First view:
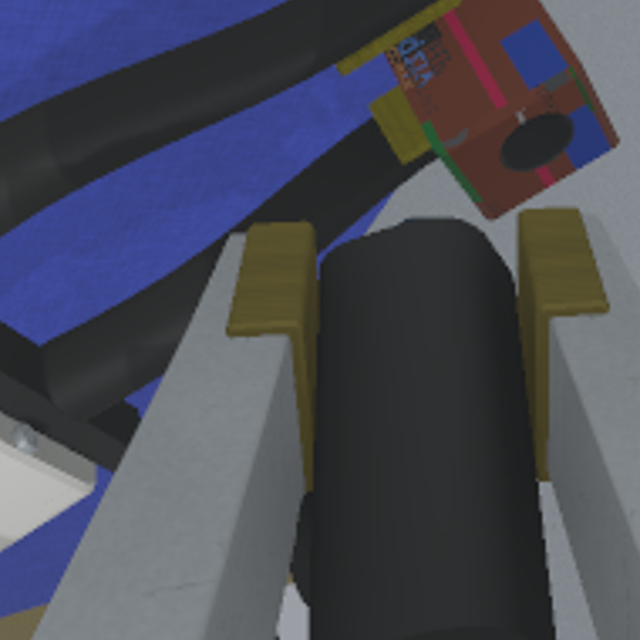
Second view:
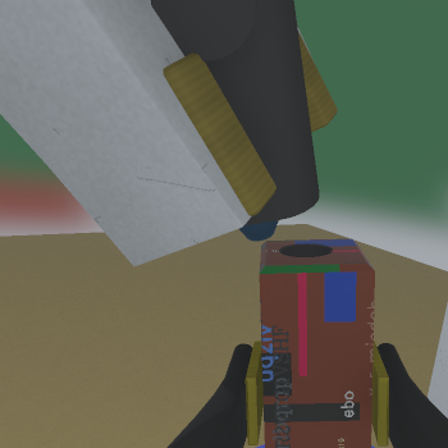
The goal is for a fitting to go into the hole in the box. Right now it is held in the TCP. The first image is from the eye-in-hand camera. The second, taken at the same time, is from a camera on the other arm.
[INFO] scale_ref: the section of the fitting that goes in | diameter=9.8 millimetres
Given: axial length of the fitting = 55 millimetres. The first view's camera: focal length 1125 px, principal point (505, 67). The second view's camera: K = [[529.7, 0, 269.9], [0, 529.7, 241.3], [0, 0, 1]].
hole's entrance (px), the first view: (537, 142)
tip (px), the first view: (416, 228)
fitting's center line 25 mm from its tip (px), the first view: (424, 400)
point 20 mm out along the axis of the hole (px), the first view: (601, 249)
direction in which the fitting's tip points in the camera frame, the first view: [-0.09, -0.70, 0.71]
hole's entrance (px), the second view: (305, 250)
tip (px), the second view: (260, 233)
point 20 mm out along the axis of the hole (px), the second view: (304, 157)
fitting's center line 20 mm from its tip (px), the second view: (238, 126)
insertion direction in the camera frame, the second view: [0.03, 0.97, 0.24]
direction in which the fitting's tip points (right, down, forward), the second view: [0.17, 0.85, 0.50]
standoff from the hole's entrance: 8.4 mm
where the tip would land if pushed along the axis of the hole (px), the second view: (261, 278)
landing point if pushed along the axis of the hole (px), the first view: (395, 182)
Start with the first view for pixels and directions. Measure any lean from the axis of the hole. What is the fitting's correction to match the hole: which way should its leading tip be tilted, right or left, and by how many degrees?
Left, 17 degrees
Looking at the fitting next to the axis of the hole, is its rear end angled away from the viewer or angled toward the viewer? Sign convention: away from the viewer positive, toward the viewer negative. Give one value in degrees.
-7
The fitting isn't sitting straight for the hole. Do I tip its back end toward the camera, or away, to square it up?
Away
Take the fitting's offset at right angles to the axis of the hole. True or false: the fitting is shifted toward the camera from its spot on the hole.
True
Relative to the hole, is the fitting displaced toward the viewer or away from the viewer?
Toward the viewer
